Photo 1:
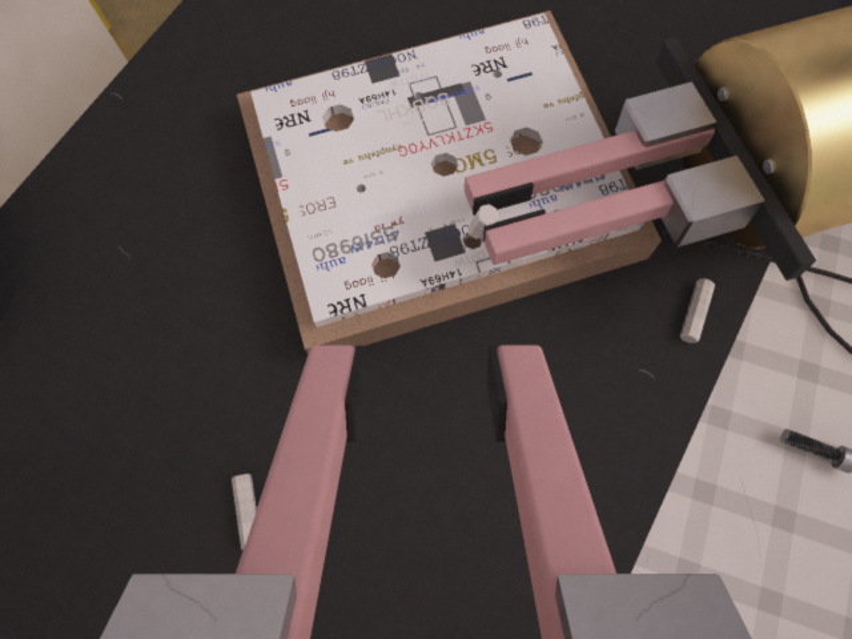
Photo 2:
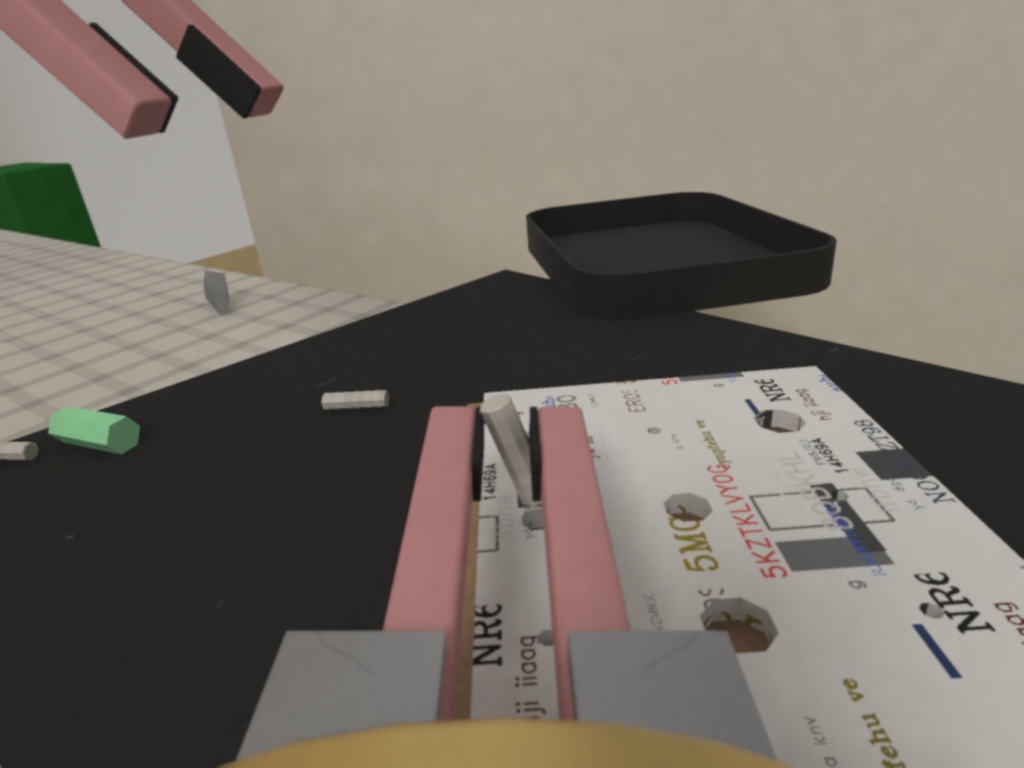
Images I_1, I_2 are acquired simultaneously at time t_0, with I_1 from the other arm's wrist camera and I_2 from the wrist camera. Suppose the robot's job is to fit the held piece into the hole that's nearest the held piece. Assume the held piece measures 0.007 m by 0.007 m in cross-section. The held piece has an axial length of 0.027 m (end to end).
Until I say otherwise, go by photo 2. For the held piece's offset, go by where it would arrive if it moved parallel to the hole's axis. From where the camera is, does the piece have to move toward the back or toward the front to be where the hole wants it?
back

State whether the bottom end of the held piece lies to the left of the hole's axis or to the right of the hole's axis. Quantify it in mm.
0.2 mm right

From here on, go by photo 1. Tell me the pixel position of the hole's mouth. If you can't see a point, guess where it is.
(472, 239)

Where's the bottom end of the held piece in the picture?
(476, 229)

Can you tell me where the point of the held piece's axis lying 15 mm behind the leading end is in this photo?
(482, 221)

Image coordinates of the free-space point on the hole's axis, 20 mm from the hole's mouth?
(475, 215)

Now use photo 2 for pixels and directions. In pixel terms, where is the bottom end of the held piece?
(536, 497)

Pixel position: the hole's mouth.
(537, 518)

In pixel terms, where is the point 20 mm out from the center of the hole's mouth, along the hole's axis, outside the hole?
(532, 448)

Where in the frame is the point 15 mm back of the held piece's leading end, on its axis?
(514, 446)

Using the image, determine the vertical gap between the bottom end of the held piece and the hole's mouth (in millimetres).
7.3

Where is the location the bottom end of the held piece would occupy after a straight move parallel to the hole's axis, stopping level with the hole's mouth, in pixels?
(538, 521)

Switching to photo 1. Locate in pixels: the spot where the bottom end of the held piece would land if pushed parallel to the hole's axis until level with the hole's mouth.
(475, 238)

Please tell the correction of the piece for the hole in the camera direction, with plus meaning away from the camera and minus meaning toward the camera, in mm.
-0.7 mm

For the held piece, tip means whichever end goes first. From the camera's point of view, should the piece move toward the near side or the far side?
Toward the near side.
